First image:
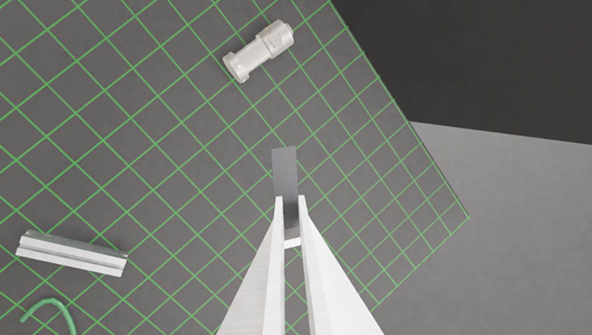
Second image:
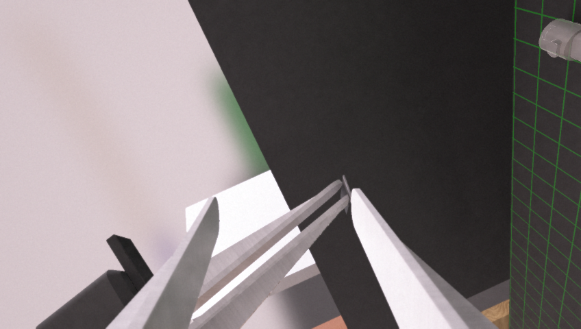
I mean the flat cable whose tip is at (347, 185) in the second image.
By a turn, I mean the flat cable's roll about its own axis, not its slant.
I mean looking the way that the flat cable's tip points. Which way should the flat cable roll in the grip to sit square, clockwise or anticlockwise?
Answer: Clockwise
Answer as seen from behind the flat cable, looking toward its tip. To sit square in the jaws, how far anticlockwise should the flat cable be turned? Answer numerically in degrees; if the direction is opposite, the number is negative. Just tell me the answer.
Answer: -22.3
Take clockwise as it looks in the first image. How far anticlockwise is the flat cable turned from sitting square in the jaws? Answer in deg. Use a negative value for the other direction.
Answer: +22.3
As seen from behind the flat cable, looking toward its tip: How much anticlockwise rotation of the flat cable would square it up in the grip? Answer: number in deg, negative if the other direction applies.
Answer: -22.3
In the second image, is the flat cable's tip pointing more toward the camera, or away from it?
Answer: Toward
